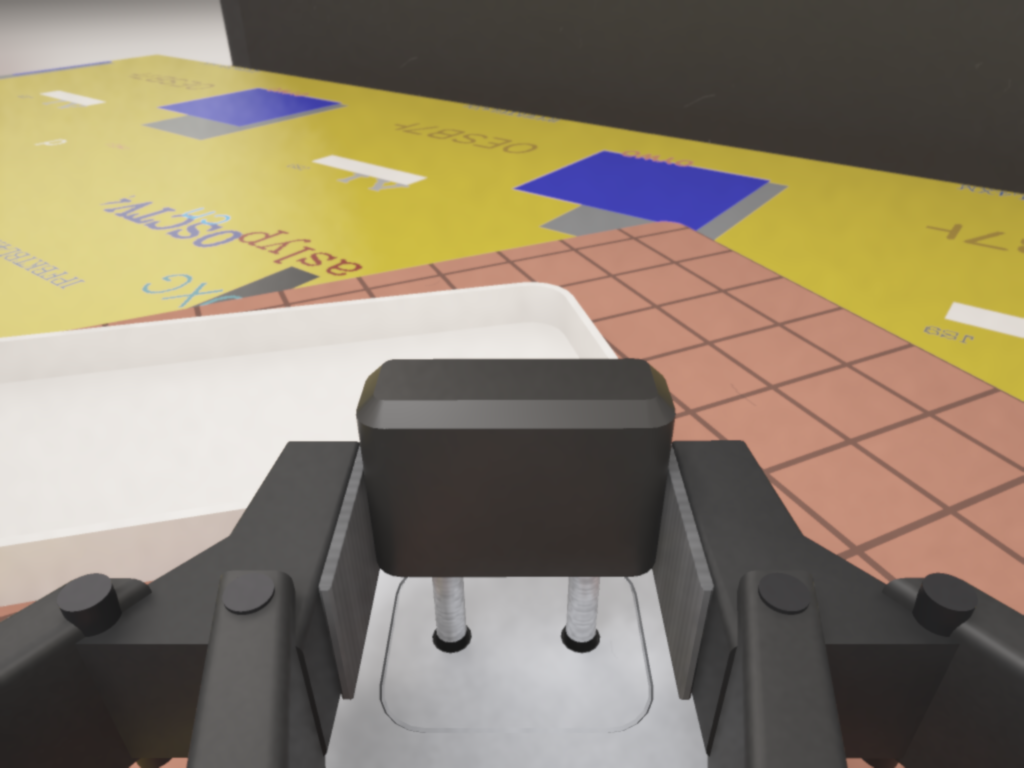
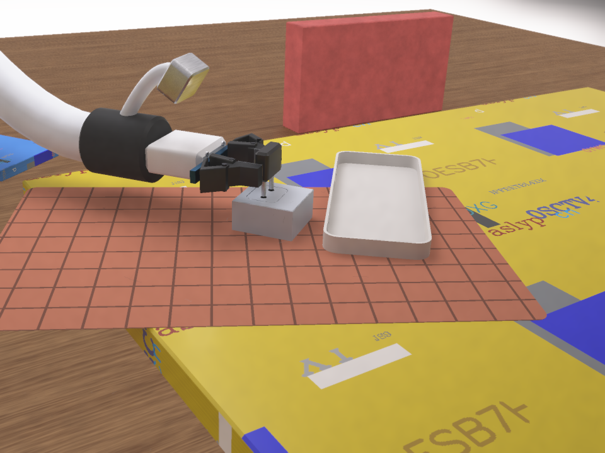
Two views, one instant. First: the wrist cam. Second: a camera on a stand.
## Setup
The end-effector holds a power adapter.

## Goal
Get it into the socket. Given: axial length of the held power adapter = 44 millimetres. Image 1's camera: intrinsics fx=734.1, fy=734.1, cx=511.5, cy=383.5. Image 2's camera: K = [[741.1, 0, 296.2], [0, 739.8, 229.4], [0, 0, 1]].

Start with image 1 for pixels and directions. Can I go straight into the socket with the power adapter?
Yes. It's lined up and straight, so guide it straight in.
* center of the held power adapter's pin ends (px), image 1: [516, 631]
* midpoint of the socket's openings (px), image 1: [516, 636]
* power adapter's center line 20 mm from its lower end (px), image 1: [515, 531]
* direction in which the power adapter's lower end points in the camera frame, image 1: [0.00, 0.84, 0.53]
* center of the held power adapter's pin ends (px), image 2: [267, 192]
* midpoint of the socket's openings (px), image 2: [267, 193]
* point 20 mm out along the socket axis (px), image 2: [267, 173]
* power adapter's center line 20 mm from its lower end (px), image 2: [268, 172]
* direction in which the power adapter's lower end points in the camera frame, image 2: [-0.04, 0.91, 0.42]
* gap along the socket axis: 1.0 mm
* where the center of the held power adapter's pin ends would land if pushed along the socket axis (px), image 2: [267, 193]
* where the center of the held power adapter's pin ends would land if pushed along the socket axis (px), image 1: [516, 636]
